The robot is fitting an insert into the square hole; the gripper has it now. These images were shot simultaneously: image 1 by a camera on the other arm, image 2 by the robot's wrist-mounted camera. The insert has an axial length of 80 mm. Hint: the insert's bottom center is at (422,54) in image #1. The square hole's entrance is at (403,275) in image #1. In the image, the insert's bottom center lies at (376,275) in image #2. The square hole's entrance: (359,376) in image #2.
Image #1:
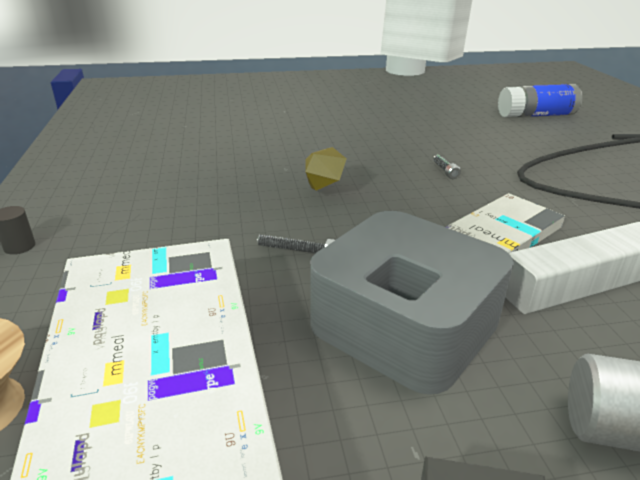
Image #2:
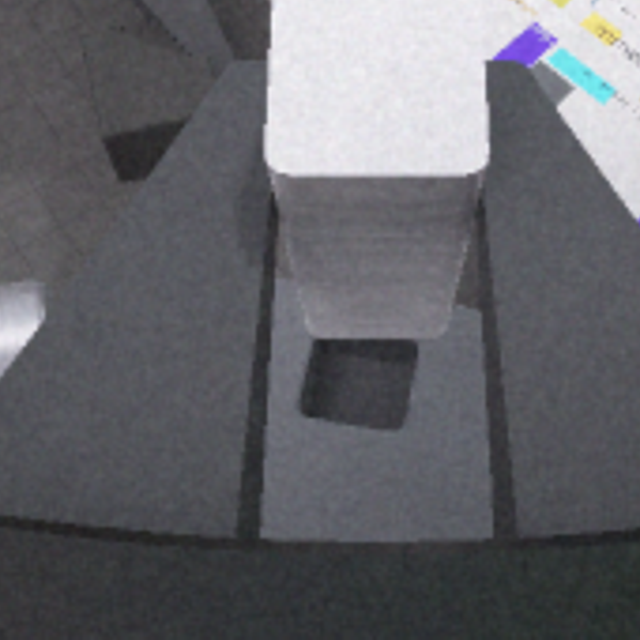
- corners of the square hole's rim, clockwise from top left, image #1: (363,277), (394,253), (442,273), (413,301)
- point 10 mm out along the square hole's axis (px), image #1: (405,253)
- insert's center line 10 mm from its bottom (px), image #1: (427,19)
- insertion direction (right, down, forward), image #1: [-0.01, 0.85, 0.53]
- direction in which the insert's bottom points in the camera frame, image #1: [-0.06, 0.89, 0.46]
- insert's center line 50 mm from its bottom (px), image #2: (376,173)
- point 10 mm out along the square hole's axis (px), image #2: (358,364)
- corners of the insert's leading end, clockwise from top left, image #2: (309,212), (444,212), (447,338), (306,338)
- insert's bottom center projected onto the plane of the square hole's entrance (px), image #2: (375,397)
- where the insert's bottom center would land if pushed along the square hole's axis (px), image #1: (399,267)
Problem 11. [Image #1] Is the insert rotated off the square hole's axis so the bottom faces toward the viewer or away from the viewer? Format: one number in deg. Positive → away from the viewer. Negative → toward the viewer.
-5
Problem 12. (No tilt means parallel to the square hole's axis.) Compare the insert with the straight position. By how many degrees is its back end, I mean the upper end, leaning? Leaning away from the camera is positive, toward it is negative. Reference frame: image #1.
+5°
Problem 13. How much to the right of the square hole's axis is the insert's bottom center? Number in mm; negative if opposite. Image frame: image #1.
-1.9
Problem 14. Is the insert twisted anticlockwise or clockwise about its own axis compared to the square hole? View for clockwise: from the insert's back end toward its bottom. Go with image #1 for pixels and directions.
anticlockwise
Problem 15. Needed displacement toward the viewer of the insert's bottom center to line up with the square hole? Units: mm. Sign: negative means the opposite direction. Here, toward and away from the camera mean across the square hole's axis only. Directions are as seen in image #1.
+5.3
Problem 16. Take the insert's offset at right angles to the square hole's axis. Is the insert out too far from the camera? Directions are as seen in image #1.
Yes
